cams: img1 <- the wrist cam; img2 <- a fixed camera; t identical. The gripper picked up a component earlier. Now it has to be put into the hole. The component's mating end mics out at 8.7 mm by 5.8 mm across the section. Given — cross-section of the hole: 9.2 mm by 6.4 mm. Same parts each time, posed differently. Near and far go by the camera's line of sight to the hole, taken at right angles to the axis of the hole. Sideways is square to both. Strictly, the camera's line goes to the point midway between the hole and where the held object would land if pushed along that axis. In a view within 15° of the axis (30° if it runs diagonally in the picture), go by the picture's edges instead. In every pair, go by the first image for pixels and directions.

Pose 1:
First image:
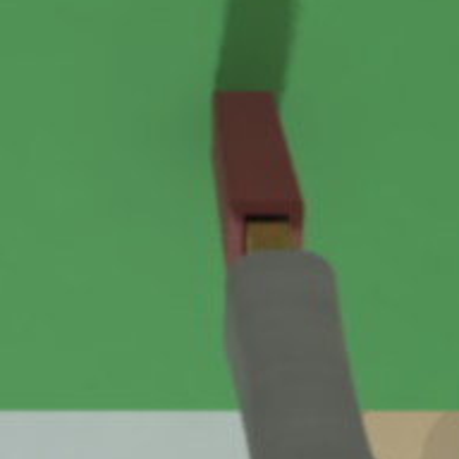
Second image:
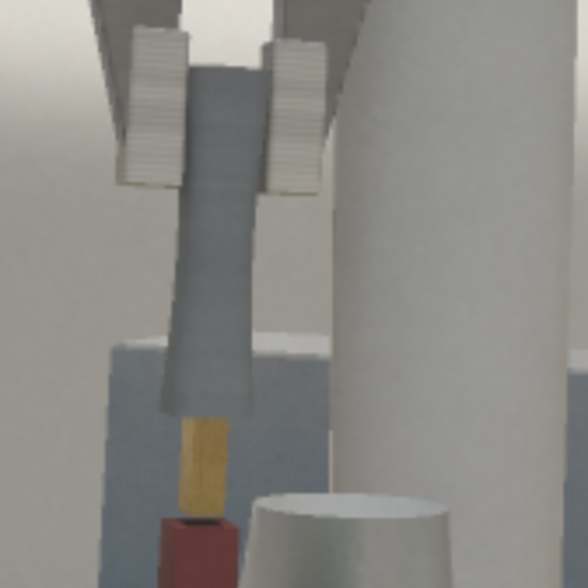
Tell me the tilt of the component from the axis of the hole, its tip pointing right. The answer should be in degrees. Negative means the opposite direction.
0
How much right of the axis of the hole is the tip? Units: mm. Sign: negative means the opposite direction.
0
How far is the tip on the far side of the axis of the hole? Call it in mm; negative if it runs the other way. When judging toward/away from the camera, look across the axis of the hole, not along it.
0
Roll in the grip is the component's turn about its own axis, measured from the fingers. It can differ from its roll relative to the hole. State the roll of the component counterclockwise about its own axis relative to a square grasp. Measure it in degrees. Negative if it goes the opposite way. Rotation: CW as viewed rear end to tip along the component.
0
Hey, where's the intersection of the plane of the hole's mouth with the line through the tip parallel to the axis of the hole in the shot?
(265, 243)
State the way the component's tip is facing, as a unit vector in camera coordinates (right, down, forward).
[0.00, -0.31, 0.95]
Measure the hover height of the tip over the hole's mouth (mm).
2

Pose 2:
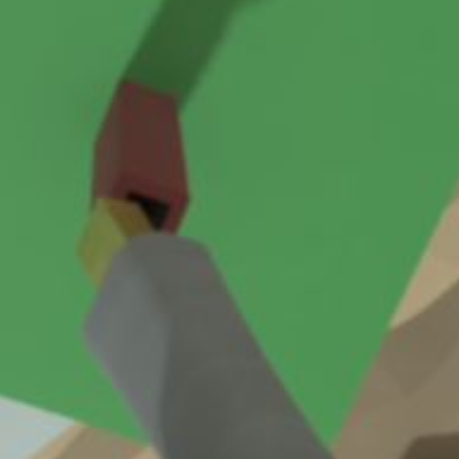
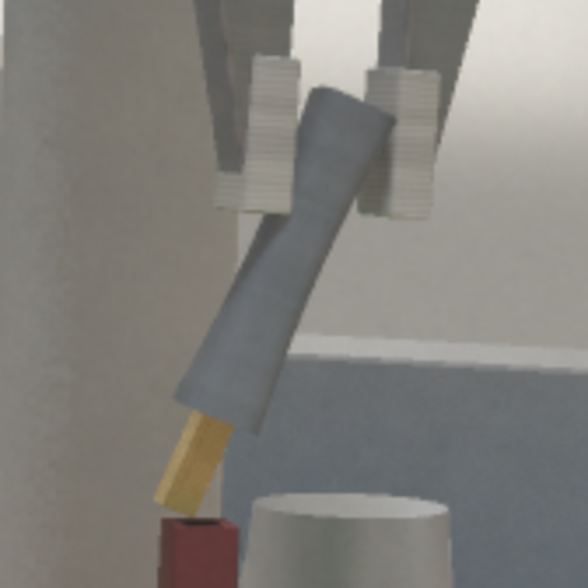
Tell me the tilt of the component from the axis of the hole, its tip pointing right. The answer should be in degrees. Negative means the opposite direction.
-19
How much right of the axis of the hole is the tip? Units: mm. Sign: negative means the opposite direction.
-5
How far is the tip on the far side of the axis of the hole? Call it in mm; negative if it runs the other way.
-1
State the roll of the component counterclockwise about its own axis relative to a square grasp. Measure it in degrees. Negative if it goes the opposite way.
-25
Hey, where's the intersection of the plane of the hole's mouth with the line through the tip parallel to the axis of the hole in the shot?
(105, 218)
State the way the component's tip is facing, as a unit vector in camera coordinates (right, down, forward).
[-0.34, -0.39, 0.85]
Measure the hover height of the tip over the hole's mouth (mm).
2

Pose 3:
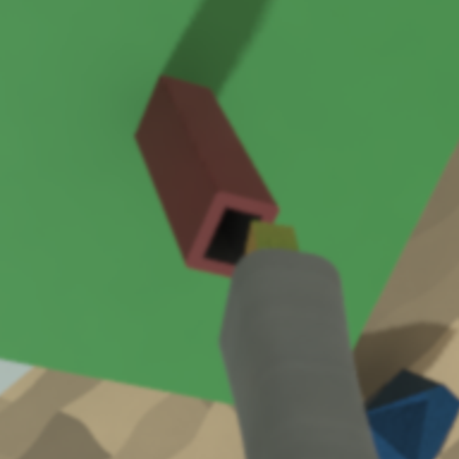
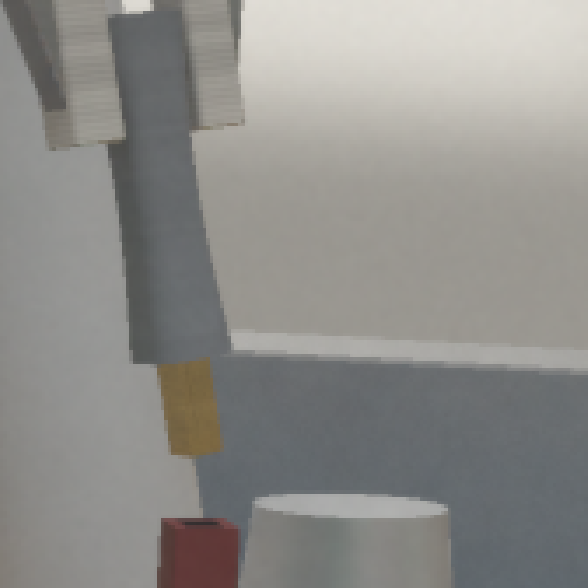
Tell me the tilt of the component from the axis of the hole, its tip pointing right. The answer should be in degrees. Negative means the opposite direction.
8
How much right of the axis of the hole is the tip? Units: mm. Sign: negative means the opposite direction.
4
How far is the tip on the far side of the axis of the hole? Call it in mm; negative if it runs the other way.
-4
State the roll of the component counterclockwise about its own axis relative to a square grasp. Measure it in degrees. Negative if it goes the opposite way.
-9
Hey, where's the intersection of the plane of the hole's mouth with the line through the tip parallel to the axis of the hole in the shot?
(245, 208)
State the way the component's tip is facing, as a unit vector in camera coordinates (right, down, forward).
[0.00, -0.31, 0.95]
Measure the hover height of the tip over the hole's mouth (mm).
11

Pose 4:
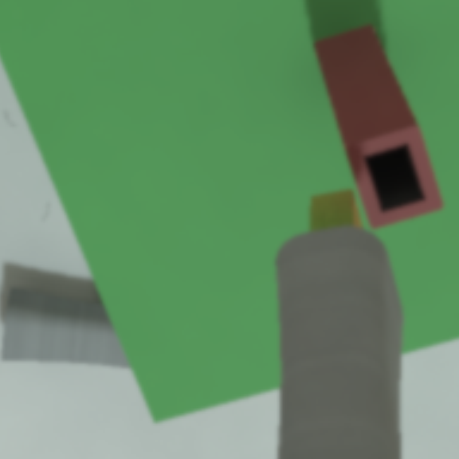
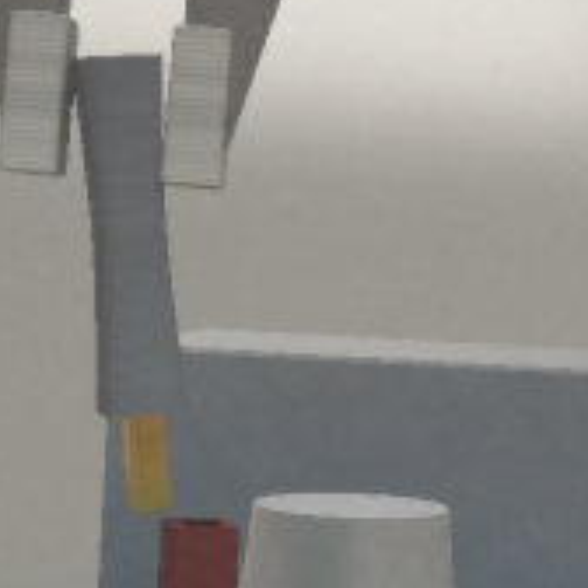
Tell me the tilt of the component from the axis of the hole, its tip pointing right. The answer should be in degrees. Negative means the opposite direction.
8
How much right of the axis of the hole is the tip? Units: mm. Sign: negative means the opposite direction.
-9
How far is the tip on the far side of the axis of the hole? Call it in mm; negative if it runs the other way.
2
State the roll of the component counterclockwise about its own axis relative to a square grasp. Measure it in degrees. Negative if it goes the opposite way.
17
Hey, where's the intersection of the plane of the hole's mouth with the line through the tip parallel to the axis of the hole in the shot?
(336, 207)
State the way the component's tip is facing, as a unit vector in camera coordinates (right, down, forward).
[0.14, -0.40, 0.90]
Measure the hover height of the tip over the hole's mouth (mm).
3
